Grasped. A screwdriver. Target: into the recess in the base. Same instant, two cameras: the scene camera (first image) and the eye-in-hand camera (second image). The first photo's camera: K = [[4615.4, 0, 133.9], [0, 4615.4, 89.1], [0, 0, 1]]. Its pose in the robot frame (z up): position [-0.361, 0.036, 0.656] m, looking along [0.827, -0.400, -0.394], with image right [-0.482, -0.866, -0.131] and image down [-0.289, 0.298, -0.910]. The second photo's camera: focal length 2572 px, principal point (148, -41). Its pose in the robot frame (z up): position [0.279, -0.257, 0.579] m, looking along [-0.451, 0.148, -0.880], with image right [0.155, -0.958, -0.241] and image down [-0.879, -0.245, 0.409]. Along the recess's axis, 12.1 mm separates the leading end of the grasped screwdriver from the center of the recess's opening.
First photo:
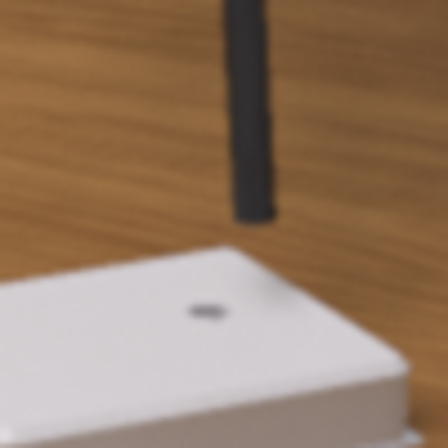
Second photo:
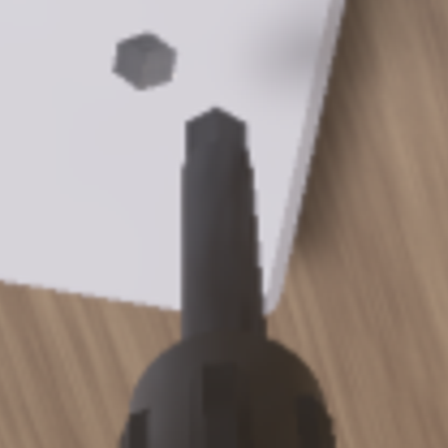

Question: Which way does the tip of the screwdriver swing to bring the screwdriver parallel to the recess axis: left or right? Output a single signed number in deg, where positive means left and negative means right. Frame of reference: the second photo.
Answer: -2
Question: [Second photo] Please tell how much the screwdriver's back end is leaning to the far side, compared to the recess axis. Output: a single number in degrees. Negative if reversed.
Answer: -12
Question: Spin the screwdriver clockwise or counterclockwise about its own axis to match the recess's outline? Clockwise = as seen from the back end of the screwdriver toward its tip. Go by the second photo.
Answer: clockwise
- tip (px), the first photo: (255, 222)
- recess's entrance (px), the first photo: (208, 311)
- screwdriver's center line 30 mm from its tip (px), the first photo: (244, 10)
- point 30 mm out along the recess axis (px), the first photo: (216, 109)
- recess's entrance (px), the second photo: (145, 61)
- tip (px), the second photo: (215, 137)
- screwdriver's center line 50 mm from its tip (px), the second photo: (225, 368)
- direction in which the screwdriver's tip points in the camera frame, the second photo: [0.01, -0.26, 0.97]
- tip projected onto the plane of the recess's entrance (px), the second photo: (220, 71)
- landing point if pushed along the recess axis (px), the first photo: (251, 303)
